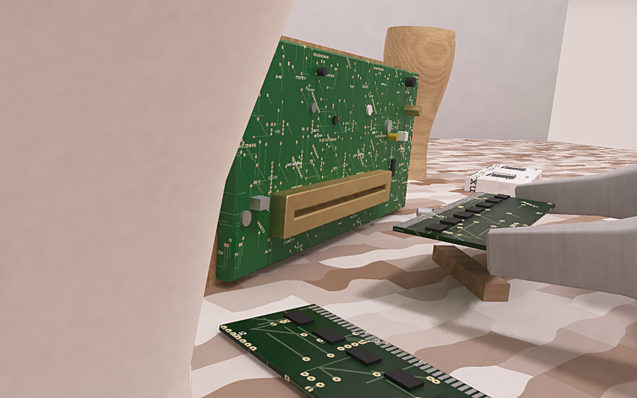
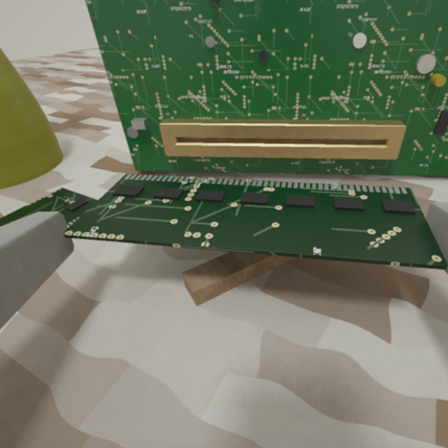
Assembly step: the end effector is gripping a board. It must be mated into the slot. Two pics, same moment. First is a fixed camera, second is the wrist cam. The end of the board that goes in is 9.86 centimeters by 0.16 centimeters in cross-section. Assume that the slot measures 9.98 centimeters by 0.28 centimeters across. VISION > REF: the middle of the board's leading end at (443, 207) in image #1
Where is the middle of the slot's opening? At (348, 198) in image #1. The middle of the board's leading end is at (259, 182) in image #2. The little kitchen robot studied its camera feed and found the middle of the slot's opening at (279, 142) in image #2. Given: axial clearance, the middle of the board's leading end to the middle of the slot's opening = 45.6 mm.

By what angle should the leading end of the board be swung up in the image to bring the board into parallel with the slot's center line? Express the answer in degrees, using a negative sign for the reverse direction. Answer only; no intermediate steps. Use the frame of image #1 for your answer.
-1
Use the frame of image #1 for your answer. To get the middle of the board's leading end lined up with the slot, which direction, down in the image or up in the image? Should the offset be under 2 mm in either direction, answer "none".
down
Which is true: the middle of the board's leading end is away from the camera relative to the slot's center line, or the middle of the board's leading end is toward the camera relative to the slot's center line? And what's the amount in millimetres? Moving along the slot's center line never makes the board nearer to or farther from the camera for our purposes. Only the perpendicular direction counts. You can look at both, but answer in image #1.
7.3 mm toward
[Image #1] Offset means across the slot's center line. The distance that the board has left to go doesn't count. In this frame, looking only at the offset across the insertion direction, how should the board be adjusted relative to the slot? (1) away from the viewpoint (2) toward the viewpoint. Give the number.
1
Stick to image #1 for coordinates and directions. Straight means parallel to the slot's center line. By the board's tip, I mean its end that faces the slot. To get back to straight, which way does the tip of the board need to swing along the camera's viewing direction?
Toward the camera
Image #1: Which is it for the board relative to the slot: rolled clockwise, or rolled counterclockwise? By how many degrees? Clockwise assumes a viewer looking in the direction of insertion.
1° counterclockwise
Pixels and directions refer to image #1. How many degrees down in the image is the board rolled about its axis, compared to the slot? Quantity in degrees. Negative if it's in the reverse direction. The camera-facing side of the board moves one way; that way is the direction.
+1
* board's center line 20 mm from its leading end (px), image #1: (492, 216)
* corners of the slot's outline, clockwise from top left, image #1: (297, 211), (385, 184), (385, 190), (296, 218)
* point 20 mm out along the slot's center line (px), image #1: (389, 205)
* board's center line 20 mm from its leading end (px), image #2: (248, 215)
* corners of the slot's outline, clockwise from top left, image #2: (178, 138), (384, 140), (383, 146), (179, 143)
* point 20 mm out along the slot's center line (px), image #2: (279, 160)
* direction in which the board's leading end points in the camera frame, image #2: [0.15, -0.60, 0.78]
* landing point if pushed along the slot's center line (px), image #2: (265, 133)
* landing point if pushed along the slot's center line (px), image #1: (343, 191)
